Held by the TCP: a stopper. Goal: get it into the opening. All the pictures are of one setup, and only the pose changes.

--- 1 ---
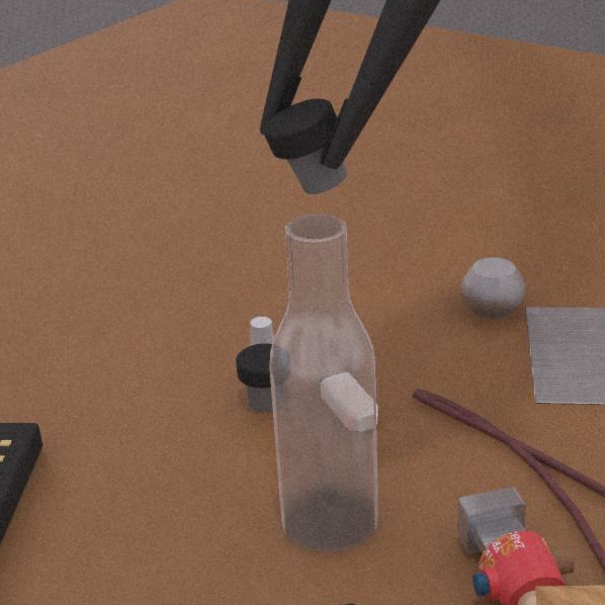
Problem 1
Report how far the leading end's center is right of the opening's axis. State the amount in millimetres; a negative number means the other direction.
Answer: 4.4

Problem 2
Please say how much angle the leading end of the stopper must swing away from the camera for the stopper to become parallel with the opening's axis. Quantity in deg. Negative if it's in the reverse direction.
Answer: 0

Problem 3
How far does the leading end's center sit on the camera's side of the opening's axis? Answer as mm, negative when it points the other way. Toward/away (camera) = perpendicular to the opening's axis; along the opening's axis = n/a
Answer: -6.7

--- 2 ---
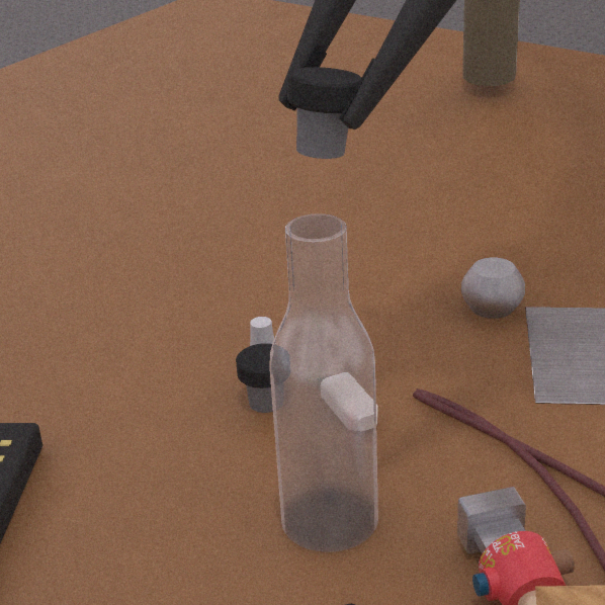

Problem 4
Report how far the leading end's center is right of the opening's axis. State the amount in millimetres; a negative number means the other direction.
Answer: 3.0

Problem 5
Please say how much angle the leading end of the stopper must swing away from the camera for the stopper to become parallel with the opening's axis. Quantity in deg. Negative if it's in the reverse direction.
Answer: 7

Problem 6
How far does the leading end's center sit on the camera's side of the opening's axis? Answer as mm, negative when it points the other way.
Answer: -2.5

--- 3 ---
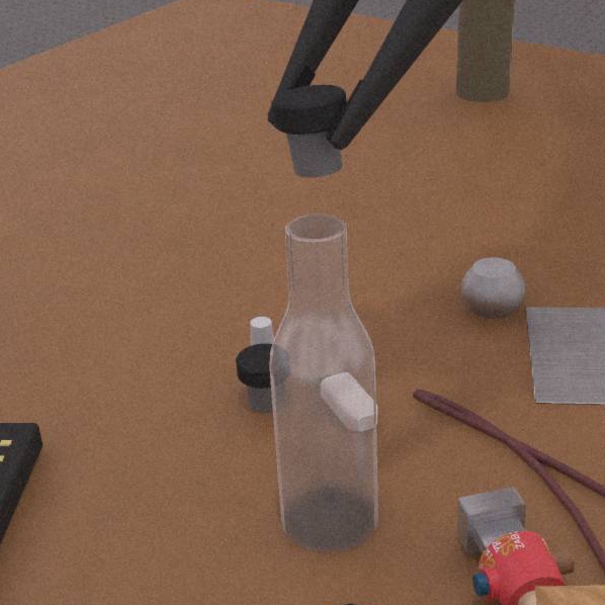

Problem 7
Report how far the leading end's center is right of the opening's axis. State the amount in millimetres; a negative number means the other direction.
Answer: 2.0

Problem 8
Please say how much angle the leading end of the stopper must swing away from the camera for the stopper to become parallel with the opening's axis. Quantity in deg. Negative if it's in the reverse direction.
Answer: 5

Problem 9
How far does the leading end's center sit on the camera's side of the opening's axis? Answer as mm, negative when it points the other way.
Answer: -2.0

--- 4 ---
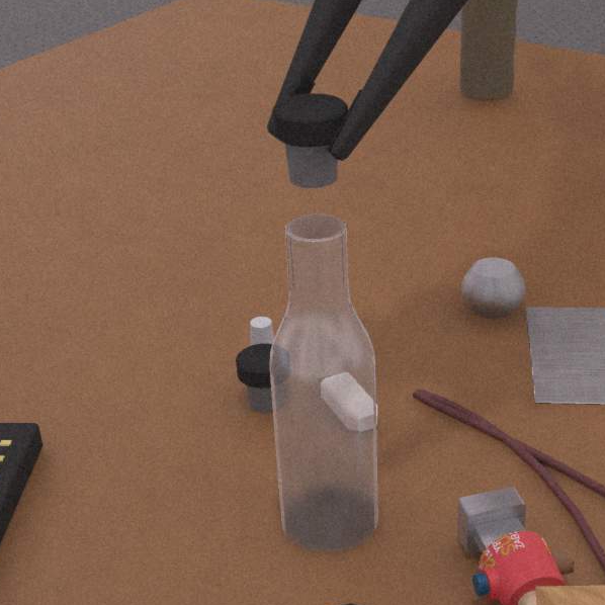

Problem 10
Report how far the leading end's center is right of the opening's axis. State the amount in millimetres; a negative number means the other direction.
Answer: 0.0

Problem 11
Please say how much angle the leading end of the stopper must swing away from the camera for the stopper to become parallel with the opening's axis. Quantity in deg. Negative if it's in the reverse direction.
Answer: 0

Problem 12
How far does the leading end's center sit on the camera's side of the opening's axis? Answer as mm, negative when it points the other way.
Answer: 0.0
